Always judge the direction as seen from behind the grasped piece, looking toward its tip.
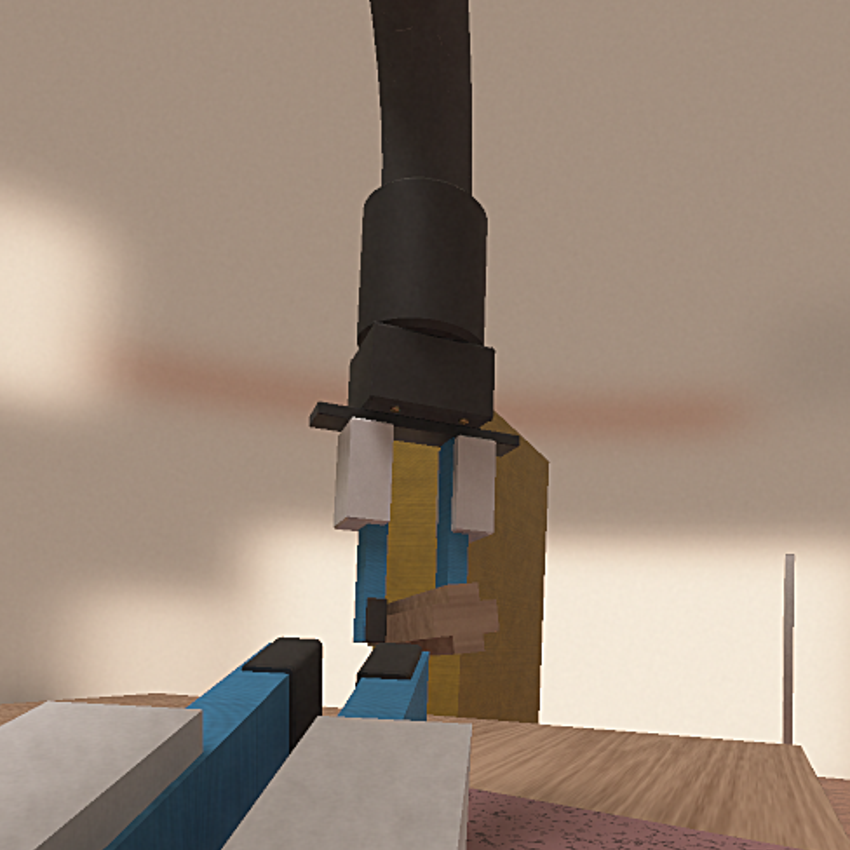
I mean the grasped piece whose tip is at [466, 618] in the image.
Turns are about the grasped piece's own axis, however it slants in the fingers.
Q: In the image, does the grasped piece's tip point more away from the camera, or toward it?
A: Toward
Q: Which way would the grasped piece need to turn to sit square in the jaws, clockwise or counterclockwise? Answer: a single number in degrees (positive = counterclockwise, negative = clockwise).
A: +8
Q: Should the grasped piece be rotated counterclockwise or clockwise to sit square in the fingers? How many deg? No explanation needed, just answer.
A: 8° counterclockwise
